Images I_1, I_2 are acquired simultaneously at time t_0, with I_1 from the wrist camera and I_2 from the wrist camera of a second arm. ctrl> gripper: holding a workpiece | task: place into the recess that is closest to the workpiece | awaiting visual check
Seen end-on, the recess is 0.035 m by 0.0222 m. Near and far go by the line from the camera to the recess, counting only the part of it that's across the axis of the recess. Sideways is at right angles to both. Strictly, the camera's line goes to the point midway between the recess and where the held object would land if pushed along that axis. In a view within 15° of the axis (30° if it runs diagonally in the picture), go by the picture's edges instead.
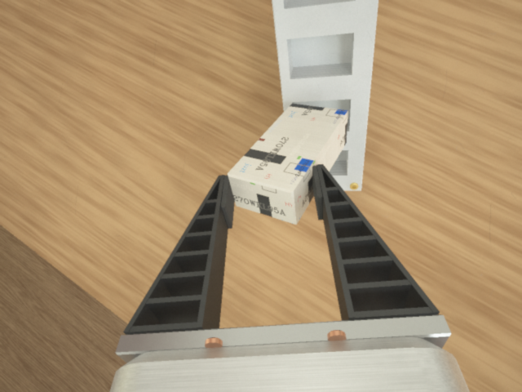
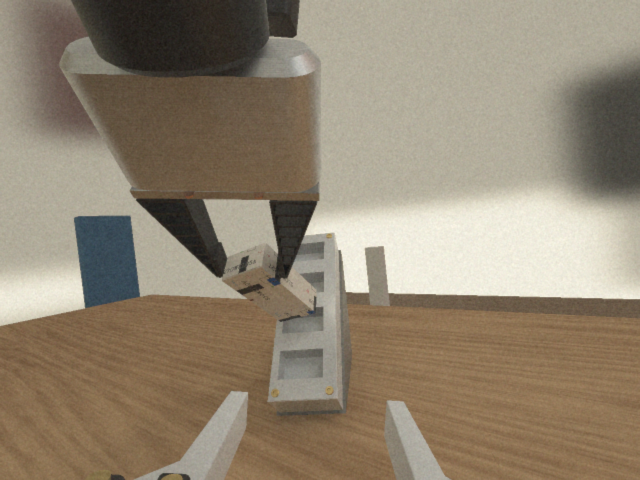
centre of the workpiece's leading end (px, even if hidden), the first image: (319, 122)
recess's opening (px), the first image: (321, 117)
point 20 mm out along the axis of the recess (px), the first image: (320, 134)
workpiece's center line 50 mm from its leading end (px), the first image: (281, 173)
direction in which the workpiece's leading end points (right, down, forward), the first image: [0.49, -0.64, 0.59]
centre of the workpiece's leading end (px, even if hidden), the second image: (299, 306)
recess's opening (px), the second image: (303, 319)
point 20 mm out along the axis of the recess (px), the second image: (297, 308)
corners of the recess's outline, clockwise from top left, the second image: (284, 309), (323, 306), (323, 330), (281, 333)
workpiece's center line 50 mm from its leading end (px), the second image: (261, 276)
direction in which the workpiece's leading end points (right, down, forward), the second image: [0.47, 0.57, 0.67]
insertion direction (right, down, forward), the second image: [0.15, 0.63, 0.76]
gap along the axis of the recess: 14.3 mm
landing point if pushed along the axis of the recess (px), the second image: (303, 314)
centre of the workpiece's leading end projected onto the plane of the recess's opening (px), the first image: (320, 110)
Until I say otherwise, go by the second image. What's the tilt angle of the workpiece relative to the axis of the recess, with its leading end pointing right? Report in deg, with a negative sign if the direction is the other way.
+18
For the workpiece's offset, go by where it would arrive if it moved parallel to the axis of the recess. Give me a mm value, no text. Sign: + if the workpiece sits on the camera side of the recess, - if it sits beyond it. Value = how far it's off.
-4.6
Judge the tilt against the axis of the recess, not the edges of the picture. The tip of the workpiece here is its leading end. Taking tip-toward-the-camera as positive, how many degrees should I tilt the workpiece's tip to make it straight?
-9 degrees
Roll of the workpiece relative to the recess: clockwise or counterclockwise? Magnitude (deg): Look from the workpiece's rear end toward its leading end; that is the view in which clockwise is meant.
0°
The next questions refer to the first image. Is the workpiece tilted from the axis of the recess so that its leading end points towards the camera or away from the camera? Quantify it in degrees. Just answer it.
towards, 1°
